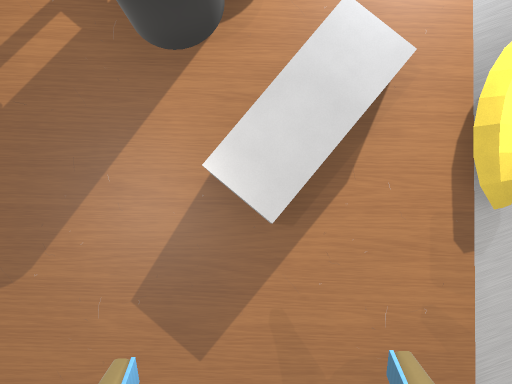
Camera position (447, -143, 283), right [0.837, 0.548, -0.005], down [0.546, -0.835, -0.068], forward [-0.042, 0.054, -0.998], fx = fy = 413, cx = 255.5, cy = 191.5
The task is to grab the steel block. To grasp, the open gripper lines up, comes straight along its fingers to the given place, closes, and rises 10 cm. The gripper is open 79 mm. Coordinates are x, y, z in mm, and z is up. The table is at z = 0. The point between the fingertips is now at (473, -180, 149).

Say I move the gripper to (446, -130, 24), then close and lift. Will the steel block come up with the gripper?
No

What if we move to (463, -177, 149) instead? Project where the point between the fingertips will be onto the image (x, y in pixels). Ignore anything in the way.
(240, 336)

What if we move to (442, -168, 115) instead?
(213, 266)
